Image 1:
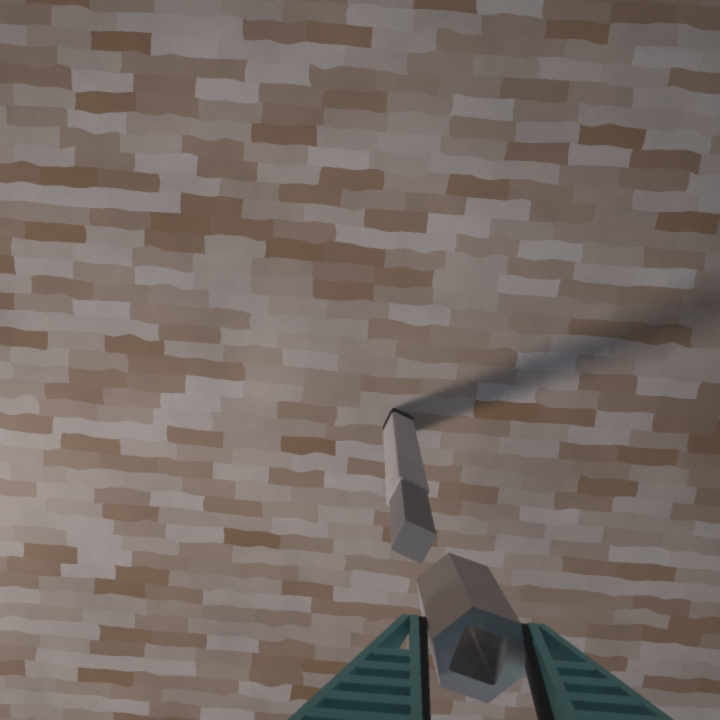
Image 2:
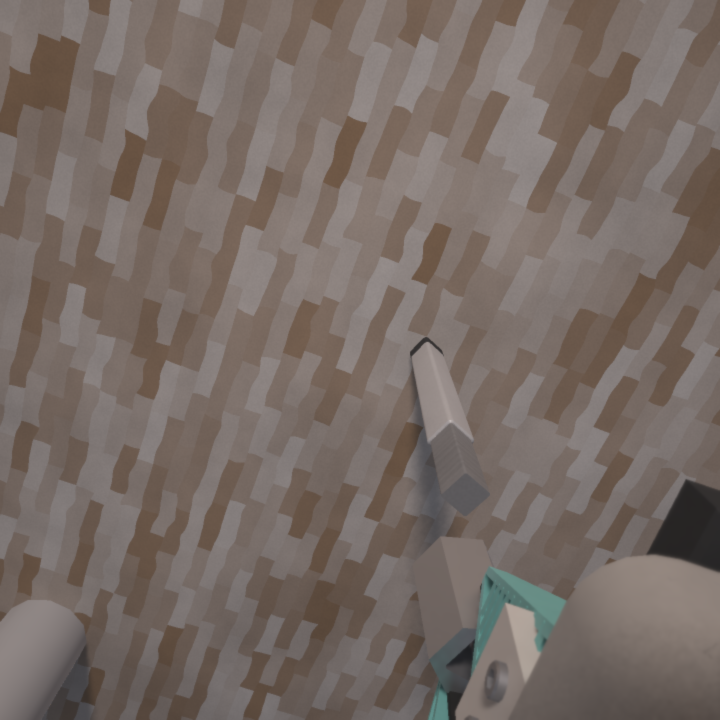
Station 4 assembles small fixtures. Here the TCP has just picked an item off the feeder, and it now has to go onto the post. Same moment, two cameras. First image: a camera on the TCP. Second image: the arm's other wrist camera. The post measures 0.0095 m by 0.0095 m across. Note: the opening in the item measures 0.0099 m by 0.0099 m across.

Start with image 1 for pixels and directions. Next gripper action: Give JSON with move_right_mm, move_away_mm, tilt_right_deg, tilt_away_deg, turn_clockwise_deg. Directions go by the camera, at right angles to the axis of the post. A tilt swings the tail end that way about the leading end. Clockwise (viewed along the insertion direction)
{"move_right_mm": -7.8, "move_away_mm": -4.4, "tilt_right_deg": -4, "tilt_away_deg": 4, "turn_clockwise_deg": 5}
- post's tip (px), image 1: (413, 542)
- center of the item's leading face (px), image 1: (454, 592)
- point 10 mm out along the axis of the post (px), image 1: (416, 560)
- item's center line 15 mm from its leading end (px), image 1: (467, 624)
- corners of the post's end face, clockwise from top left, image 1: (406, 520), (437, 534), (421, 564), (390, 549)
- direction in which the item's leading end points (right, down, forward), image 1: [-0.02, -0.09, 1.00]
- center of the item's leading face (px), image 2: (454, 566)
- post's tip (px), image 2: (465, 495)
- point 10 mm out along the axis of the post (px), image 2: (471, 516)
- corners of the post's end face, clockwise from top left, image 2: (440, 495), (465, 472), (491, 494), (465, 517)
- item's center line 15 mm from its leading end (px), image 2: (467, 616)
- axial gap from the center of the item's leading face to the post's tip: 20.1 mm
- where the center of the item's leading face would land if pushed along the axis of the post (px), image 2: (444, 518)
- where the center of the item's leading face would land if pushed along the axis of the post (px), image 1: (445, 552)

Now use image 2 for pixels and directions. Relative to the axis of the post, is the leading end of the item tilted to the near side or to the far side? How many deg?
5° to the near side

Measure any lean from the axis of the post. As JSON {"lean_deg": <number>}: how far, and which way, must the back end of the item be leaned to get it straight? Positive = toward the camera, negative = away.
{"lean_deg": 5}
